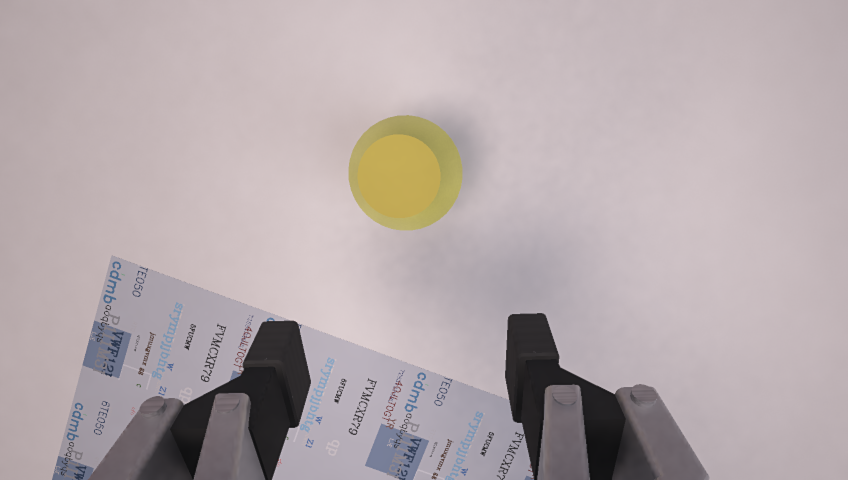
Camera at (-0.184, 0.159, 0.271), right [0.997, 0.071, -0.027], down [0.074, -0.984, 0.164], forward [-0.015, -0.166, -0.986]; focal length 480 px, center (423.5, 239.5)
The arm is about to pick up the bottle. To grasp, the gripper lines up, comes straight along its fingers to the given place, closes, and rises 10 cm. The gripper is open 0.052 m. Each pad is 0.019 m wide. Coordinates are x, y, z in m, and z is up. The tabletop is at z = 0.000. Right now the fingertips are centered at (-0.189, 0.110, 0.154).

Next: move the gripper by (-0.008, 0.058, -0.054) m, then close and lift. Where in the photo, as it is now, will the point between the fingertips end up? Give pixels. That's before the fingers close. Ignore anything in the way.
(402, 131)

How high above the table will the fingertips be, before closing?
0.100 m

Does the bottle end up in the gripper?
Yes.
